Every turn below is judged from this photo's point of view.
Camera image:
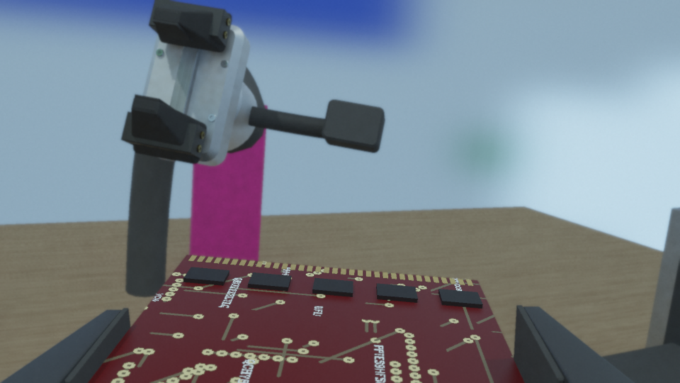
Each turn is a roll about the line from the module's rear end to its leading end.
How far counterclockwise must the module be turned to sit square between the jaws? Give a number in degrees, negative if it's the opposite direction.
6

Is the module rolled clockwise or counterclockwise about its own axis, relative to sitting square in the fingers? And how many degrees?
6° clockwise
